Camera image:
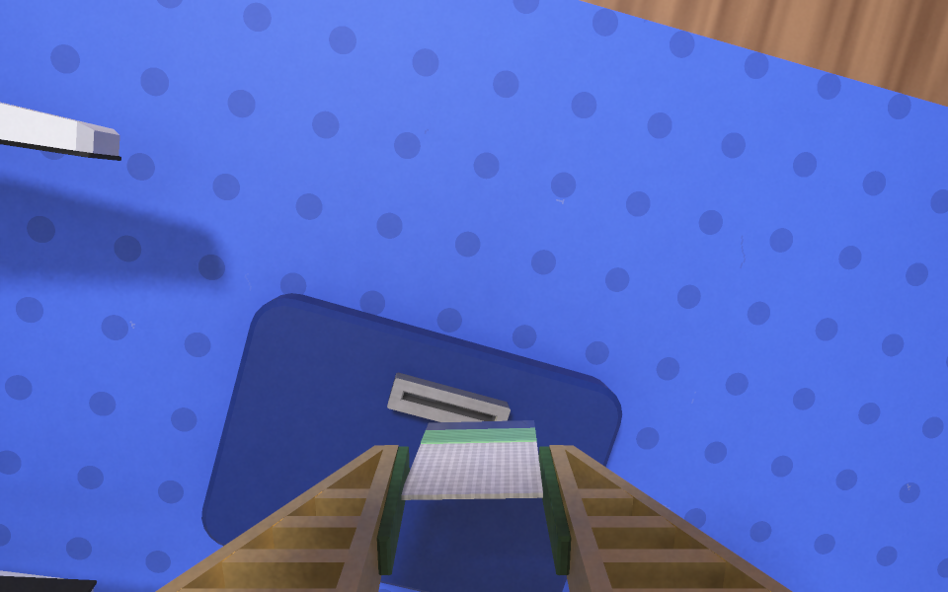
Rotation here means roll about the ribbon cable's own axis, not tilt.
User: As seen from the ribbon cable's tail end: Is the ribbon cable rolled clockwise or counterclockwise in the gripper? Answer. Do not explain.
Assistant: counterclockwise

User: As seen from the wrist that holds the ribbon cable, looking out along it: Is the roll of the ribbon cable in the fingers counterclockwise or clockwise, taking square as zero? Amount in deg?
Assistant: counterclockwise, 3°
